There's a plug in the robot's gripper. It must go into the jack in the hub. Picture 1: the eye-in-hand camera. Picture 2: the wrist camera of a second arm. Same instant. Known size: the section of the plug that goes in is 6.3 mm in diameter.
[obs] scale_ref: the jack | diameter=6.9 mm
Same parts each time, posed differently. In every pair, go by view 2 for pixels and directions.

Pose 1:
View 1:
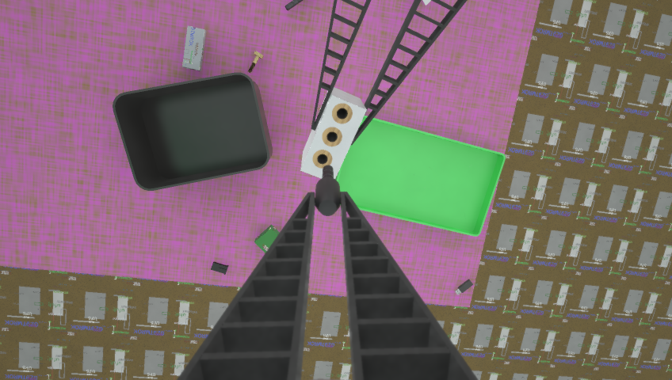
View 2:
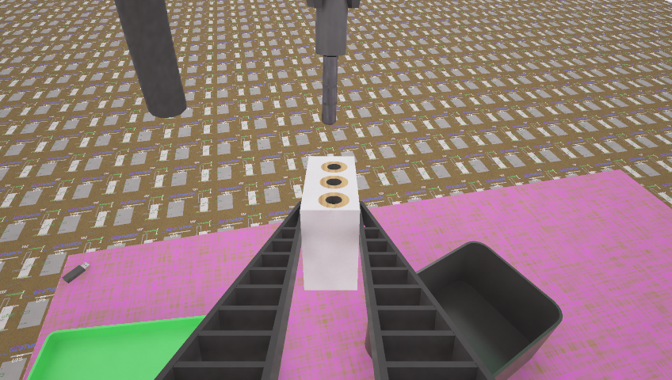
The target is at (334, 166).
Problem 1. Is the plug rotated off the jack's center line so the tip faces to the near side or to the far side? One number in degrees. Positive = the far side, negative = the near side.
1

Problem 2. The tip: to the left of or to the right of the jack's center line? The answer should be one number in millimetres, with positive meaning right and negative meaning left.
-2.4
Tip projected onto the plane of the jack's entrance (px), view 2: (329, 168)

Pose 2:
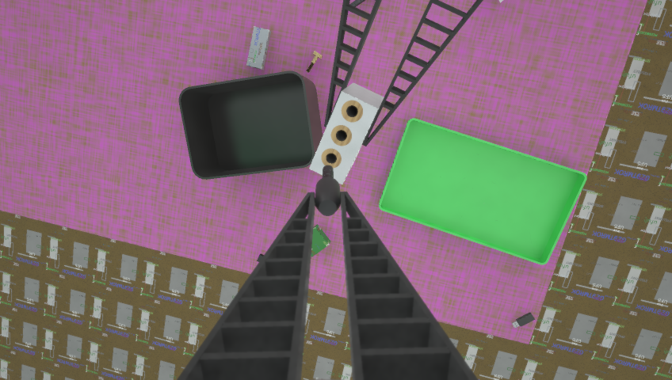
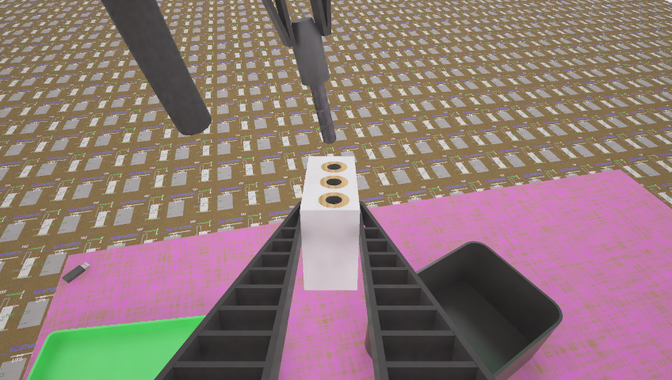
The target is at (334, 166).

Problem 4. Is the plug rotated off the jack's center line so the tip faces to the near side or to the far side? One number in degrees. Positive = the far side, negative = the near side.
6

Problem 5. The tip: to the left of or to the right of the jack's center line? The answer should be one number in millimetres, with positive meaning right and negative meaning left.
-1.7
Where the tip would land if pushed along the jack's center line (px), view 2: (330, 164)

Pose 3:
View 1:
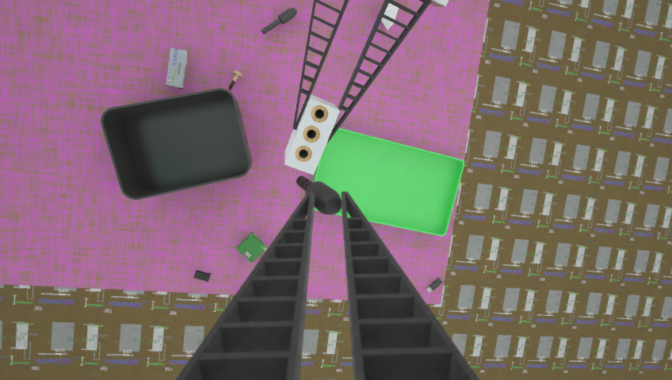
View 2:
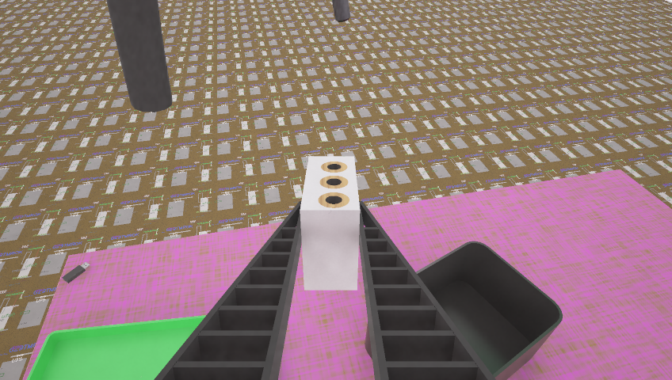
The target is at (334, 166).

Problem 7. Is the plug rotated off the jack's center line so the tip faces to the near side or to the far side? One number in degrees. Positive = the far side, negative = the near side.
10

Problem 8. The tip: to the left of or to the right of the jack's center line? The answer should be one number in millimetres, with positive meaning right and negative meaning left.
3.8
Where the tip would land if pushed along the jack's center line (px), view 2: (342, 165)

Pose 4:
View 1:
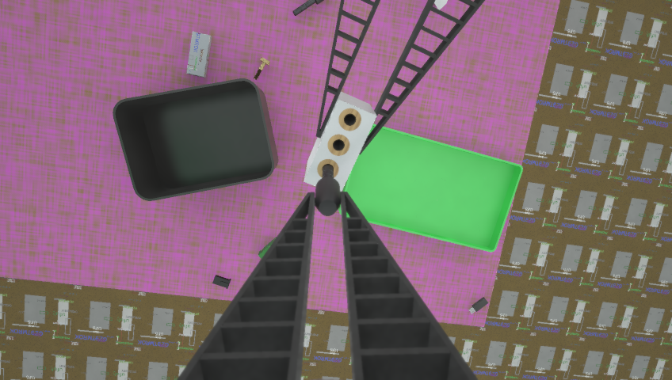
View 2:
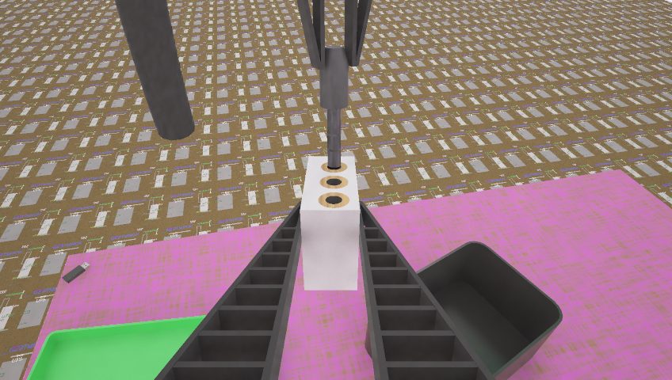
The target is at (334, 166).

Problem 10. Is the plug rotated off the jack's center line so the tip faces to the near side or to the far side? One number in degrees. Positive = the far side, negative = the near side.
0

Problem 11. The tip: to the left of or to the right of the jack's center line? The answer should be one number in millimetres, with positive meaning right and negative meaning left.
0.0
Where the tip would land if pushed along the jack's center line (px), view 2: (334, 166)

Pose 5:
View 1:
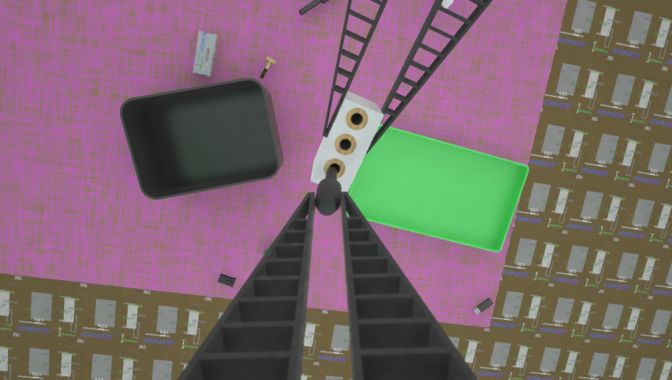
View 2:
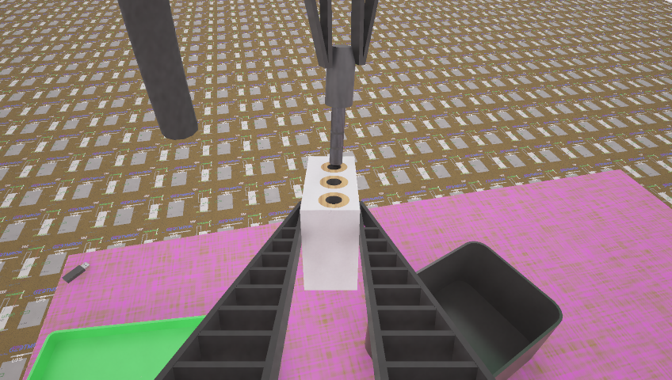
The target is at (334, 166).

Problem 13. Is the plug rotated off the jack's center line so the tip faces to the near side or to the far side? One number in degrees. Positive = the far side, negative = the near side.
1

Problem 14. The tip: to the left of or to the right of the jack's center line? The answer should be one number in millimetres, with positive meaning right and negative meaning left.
0.7
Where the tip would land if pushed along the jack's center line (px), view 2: (335, 165)

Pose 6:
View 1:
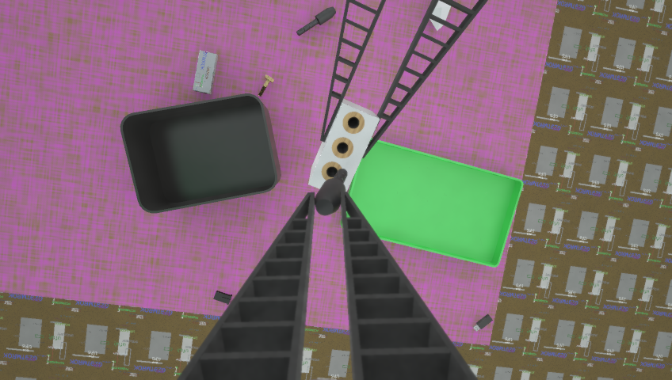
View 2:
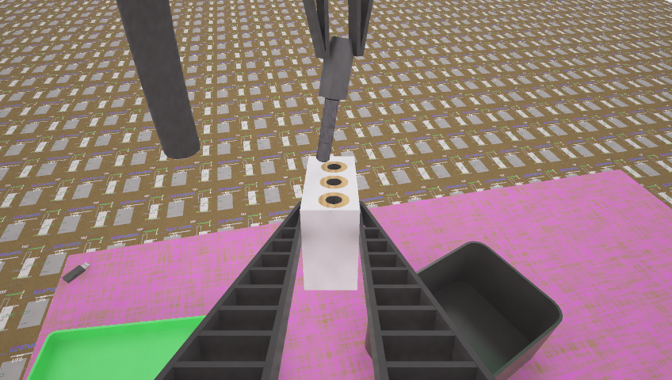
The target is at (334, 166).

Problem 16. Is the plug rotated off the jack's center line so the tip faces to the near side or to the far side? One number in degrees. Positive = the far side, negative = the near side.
-5

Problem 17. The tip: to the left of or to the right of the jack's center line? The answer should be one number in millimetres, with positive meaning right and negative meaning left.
-5.5
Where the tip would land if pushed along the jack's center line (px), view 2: (322, 169)
